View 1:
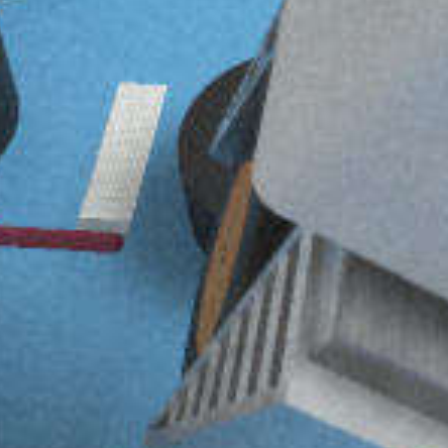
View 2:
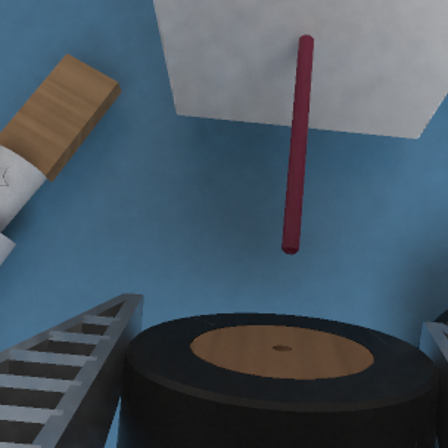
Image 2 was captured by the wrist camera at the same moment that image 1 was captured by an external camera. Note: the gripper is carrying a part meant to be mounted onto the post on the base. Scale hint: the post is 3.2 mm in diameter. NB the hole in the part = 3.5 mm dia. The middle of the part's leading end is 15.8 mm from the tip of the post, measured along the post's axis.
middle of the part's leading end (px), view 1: (223,255)
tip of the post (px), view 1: (122,243)
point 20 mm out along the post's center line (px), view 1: (248,250)
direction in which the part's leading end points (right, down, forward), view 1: [-0.95, -0.27, -0.14]
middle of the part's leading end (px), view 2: (282,348)
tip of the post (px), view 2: (290,253)
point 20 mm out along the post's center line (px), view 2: (280,373)
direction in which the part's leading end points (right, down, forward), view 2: [0.07, -0.99, 0.10]
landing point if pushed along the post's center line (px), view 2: (289,255)
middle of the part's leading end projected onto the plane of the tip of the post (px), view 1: (124,249)
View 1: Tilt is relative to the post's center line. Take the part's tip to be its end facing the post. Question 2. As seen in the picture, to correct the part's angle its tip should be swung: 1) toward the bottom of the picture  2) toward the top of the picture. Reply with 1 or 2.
1
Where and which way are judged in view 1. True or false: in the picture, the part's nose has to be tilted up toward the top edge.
False
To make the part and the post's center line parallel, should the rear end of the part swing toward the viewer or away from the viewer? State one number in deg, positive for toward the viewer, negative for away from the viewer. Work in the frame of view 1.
+17.4
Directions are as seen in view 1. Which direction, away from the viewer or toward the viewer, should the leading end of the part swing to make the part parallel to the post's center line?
away
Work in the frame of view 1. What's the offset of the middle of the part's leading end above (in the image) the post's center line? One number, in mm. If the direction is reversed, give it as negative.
-1.0
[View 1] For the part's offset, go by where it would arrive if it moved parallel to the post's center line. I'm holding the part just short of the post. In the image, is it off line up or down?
down
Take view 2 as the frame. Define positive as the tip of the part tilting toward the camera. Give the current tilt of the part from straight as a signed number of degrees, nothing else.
20.4
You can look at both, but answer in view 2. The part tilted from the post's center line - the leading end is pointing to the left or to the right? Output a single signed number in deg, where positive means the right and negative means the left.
-0.6
